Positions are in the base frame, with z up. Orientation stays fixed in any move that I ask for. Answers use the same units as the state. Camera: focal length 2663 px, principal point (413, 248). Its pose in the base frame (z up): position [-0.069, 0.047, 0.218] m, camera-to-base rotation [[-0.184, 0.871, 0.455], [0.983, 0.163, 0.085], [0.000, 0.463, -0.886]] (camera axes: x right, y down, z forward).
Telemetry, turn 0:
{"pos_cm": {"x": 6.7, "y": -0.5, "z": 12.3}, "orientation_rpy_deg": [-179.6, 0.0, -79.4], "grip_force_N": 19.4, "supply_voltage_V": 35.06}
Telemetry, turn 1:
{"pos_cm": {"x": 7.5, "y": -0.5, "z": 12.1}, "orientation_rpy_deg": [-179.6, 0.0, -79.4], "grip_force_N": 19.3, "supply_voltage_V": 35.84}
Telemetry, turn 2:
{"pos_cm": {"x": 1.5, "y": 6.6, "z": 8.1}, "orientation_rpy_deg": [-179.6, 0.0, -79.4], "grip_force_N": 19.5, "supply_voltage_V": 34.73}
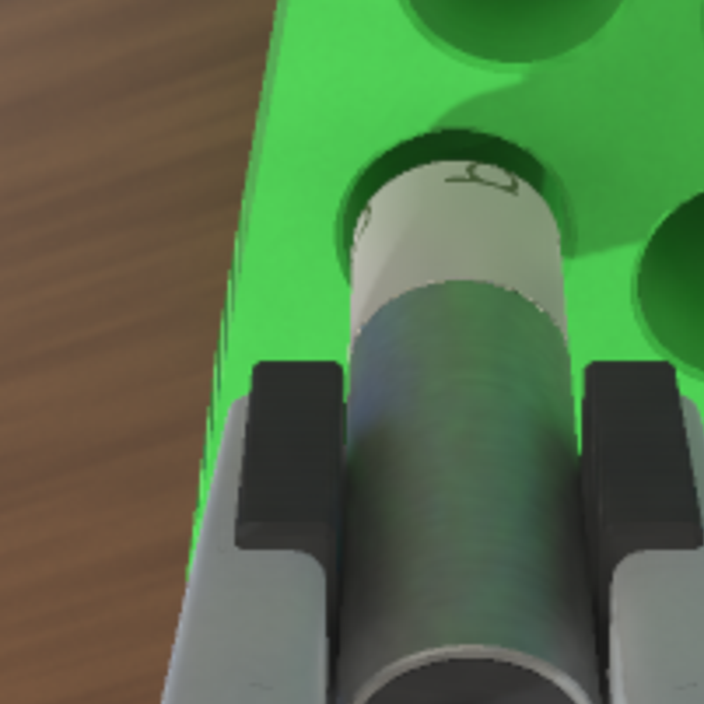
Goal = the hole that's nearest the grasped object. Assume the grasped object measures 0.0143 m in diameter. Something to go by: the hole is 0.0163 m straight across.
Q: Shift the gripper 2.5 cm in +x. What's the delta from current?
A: {"x": 2.5, "y": 0.0, "z": 0.0}
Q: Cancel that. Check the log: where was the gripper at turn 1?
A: {"x": 7.5, "y": -0.5, "z": 12.1}
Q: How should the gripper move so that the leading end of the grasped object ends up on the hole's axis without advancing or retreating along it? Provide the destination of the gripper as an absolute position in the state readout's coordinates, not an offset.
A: {"x": 1.7, "y": 6.7, "z": 8.1}
